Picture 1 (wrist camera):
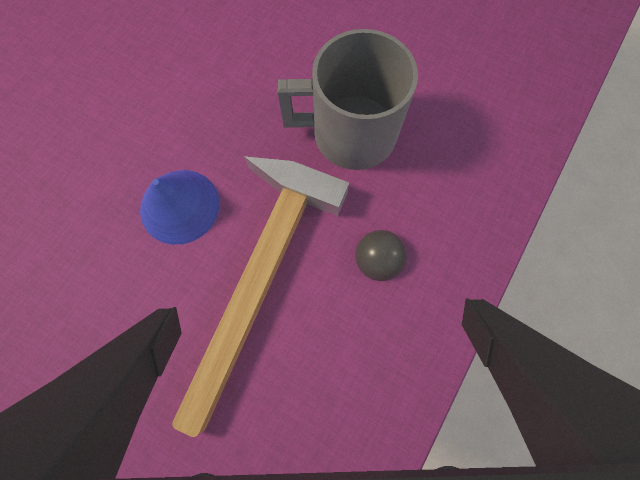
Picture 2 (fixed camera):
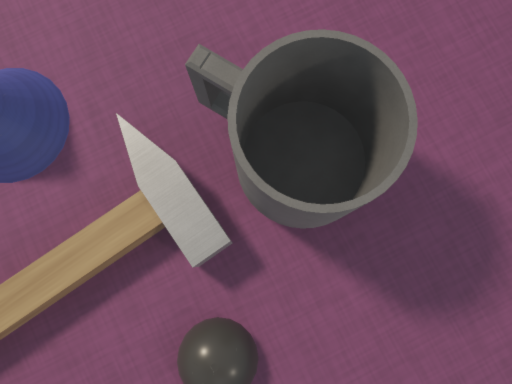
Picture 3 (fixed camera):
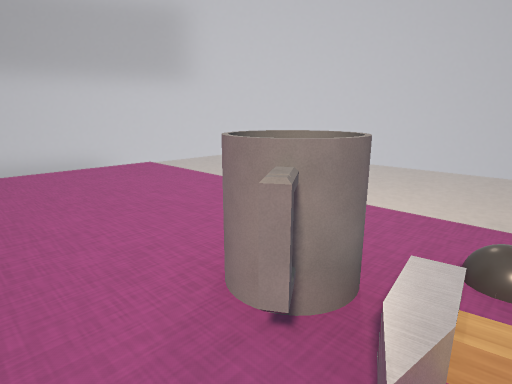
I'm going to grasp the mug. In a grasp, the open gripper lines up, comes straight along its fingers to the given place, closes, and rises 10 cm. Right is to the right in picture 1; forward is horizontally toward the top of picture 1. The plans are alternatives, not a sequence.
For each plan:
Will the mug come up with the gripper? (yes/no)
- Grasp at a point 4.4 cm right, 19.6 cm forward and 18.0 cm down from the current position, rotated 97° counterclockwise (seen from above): yes
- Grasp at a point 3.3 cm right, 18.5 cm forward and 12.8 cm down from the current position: yes
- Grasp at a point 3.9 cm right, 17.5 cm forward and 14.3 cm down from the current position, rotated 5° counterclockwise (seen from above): yes
